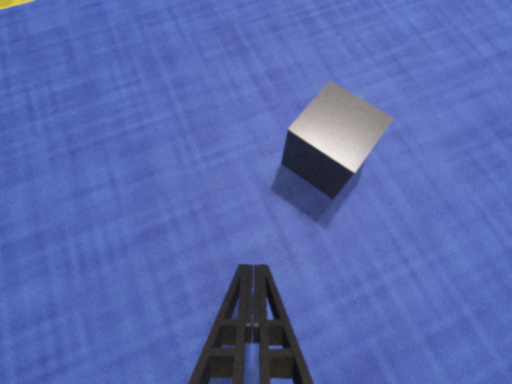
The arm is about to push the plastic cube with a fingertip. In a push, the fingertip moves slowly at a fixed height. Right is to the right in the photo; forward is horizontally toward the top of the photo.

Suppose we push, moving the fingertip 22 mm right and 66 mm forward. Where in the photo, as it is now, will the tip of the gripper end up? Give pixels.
(302, 119)

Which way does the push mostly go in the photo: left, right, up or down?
up

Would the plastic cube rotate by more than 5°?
Yes

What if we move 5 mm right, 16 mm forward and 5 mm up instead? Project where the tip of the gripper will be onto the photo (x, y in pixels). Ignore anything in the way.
(267, 227)

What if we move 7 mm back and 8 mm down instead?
(253, 293)
